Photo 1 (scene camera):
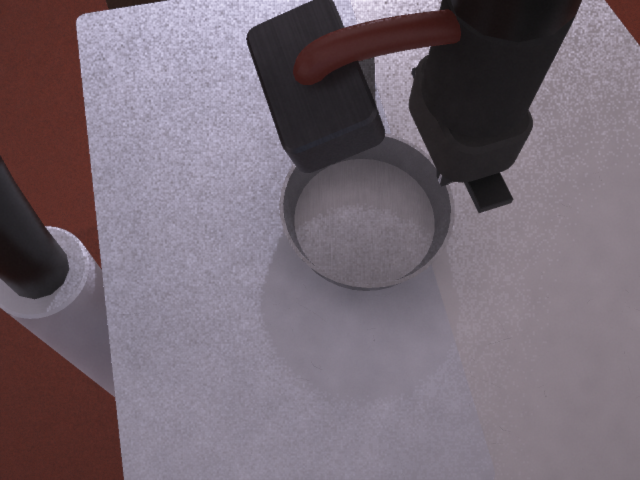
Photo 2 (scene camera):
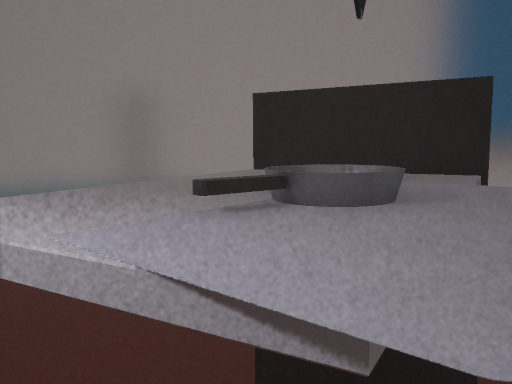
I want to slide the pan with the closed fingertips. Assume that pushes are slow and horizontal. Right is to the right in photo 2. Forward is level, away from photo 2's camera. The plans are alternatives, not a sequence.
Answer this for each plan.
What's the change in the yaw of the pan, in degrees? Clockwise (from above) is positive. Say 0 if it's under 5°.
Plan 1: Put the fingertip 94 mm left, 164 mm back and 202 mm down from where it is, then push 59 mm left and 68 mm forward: 27
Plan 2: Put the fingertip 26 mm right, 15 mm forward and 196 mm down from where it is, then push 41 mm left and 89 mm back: 19
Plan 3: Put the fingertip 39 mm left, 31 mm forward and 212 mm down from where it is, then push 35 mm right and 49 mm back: 22
